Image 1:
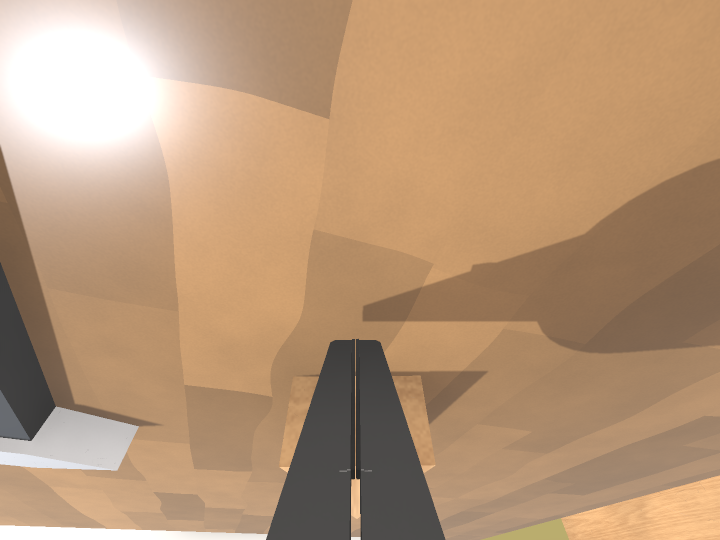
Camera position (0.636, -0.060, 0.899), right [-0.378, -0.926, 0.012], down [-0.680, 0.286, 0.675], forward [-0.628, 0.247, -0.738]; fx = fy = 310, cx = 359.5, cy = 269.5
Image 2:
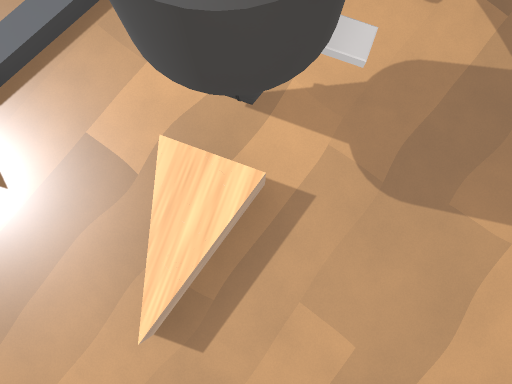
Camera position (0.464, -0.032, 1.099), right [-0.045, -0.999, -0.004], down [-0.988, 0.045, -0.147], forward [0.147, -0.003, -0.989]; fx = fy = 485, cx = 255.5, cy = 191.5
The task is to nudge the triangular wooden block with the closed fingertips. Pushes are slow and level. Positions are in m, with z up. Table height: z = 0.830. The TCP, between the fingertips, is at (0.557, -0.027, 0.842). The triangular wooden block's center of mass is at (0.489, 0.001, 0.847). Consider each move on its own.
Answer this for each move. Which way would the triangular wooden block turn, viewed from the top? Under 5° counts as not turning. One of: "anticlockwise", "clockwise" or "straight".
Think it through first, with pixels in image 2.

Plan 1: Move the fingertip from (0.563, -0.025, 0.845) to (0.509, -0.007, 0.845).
Center of mass: (193, 218)
Path: (237, 80) to (207, 180)
Looking along the push, its line passes 0.001 m left of the center of mass.
That leaves almost no lever to turn it.
Answer: straight

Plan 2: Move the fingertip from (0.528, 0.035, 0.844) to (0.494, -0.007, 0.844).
Center of mass: (193, 218)
Path: (127, 149) to (208, 208)
Looking along the push, its line passes 0.009 m left of the center of mass.
Pushing on the left turns it clockwise.
Answer: clockwise

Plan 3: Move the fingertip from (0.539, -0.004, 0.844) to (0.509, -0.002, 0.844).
Center of mass: (193, 218)
Path: (201, 126) to (197, 181)
Looking along the push, its line passes 0.001 m left of the center of mass.
That leaves almost no lever to turn it.
Answer: straight

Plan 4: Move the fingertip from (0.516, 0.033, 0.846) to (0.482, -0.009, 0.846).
Center of mass: (193, 218)
Path: (131, 169) to (213, 229)
Looking along the push, its line passes 0.001 m left of the center of mass.
The fingertip meets that side 32° from head-on, so it slides along it, and the force ends up left of the center of mass.
That turns it clockwise.
Answer: clockwise

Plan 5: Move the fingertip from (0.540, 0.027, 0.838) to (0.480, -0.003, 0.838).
Center of mass: (193, 218)
Path: (146, 130) to (203, 235)
The line of the push goes through the center of mass.
The fingertip meets that side 57° from head-on, so it slides along it, and the force ends up left of the center of mass.
That turns it clockwise.
Answer: clockwise

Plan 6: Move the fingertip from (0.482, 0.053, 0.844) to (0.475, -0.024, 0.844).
Center of mass: (193, 218)
Path: (95, 236) to (242, 241)
Looking along the push, its line passes 0.011 m right of the center of mass.
Pushing on the right turns it counterclockwise.
Answer: anticlockwise
